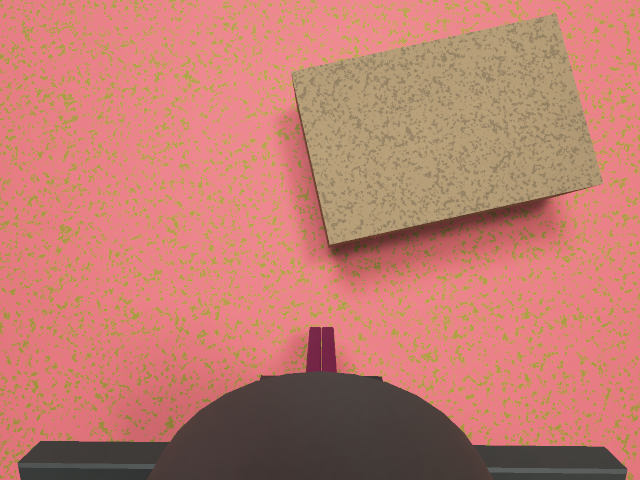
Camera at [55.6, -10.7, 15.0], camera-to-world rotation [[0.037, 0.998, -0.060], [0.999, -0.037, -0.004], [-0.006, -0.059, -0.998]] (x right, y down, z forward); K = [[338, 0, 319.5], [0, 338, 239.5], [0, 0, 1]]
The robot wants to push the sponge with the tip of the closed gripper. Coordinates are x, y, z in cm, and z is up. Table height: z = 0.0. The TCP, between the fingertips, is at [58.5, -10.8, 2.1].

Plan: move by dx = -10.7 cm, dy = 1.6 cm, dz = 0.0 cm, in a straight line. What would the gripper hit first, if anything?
The sponge

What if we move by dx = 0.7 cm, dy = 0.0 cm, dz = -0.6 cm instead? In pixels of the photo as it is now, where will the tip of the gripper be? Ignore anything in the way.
[322, 352]

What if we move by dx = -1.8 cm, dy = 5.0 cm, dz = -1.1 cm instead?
[440, 282]

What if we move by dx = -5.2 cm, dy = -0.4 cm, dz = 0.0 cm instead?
[305, 200]

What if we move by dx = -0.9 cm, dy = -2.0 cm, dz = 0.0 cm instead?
[269, 316]

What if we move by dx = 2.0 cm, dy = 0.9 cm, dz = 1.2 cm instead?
[349, 404]
